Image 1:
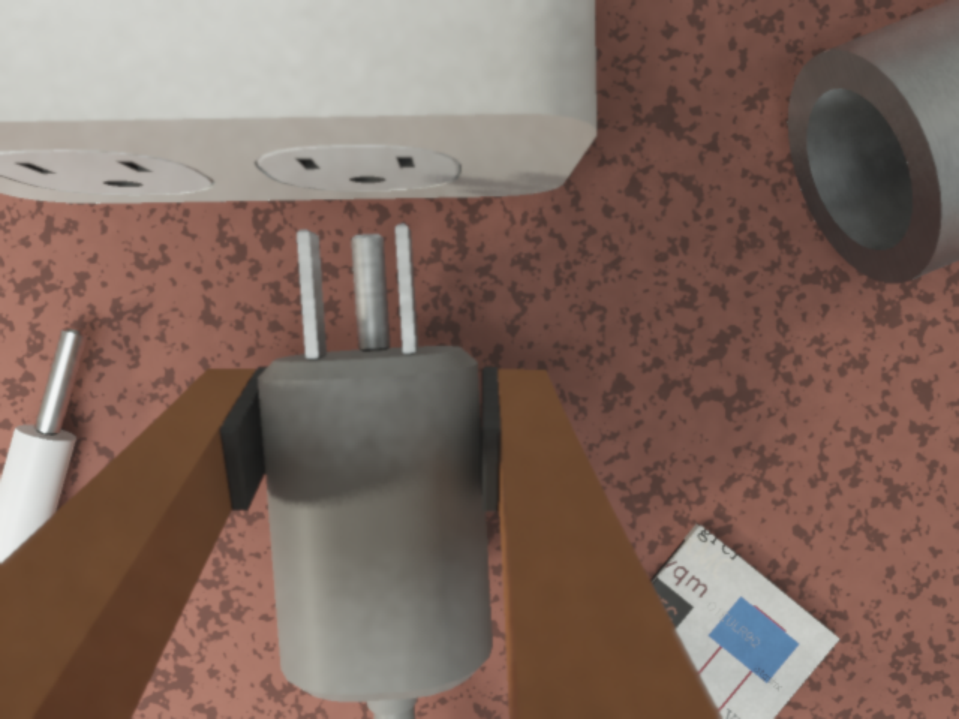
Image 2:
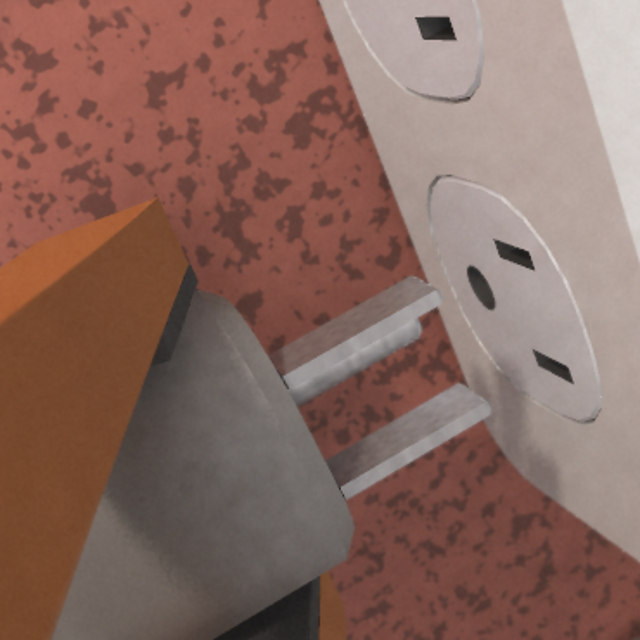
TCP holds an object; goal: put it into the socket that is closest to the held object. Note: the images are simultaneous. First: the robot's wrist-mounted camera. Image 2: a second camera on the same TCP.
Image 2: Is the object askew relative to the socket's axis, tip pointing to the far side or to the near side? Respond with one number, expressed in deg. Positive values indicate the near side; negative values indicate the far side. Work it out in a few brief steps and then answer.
If it were straight, the object would be seen about 74° from end-on
It's seen about 77° from end-on
Its back end leans 77 - 74 = 3° to the far side, so its tip points to the near side
Answer: 3
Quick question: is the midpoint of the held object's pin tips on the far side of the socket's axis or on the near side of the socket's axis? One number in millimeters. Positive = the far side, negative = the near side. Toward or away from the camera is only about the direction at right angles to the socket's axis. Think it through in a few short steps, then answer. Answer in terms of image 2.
Image 2: tip at [433, 330], socket at [508, 300]
Image 1: tip at [361, 232], socket at [362, 171]
Let g be the gap along the axis, d the offset away from image 2's camera, and s the offset downward in image 2
s ≈ -1.0 mm
In image 2 it looks 8.0 mm out along the axis: 0.94 g + 0.35 d = 8.0
In image 1 it looks -0.4 mm across the axis (right is positive): 0.53 d + 0.85 s = -0.4
Solving: g = 8.2 mm, d = 0.8 mm
Answer: 0.8
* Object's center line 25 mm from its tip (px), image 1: [373, 409]
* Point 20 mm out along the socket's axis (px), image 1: [366, 317]
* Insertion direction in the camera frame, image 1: [-0.02, -1.00, -0.04]
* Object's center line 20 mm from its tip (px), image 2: [261, 428]
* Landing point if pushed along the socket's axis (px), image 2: [500, 293]
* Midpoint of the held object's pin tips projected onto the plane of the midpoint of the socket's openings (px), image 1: [359, 173]
